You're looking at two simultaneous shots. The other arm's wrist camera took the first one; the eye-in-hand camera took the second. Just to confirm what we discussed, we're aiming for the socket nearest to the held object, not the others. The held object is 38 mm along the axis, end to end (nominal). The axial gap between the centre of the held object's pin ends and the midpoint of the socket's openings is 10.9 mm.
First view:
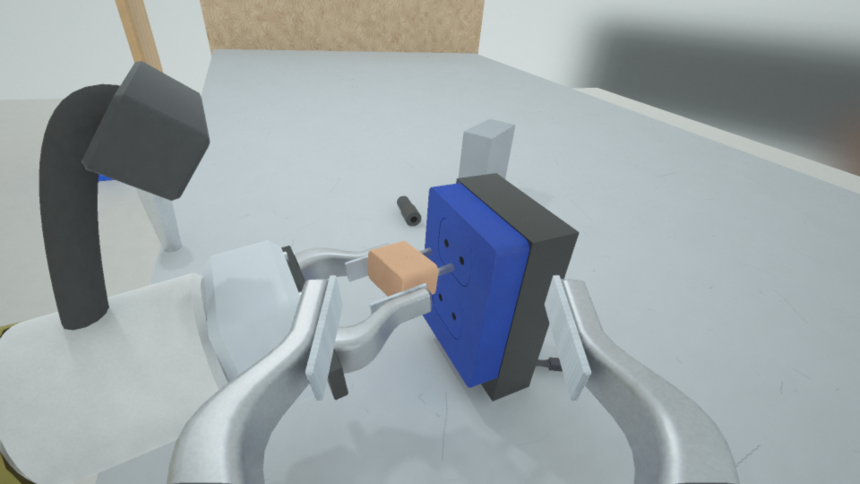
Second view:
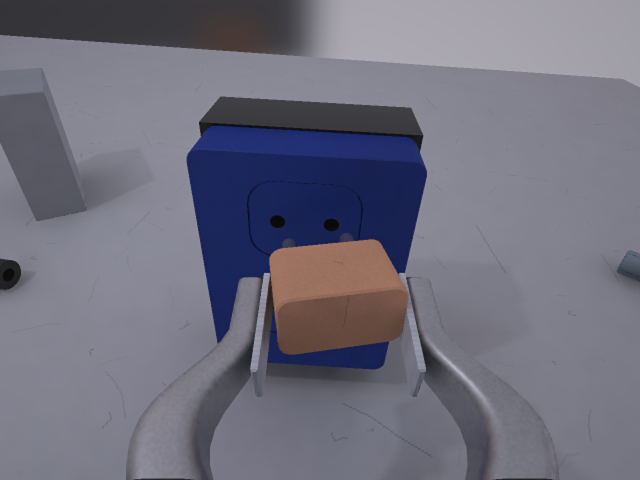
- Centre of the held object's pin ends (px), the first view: (441, 258)
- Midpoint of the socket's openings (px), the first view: (453, 251)
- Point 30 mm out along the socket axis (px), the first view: (406, 262)
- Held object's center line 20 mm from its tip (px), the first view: (412, 268)
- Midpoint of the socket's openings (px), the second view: (304, 223)
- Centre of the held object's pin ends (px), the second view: (317, 240)
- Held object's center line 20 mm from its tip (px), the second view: (329, 277)
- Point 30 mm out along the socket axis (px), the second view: (296, 281)
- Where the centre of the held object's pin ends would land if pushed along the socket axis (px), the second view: (318, 222)
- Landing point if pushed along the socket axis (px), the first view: (458, 255)
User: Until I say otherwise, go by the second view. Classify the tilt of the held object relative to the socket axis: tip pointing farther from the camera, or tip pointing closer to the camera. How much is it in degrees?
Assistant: 5 degrees farther
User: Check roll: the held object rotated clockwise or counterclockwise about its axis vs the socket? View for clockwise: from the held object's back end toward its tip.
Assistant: Counterclockwise
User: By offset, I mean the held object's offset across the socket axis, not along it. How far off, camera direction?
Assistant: 1 mm too close to the camera.
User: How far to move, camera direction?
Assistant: 1 mm away from the camera.
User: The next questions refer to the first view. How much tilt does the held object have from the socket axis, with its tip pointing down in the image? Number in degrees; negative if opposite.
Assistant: -5
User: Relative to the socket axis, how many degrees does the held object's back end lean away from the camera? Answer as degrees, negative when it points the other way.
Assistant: -12
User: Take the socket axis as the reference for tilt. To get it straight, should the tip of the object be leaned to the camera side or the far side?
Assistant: Lean it 12° to the camera side.
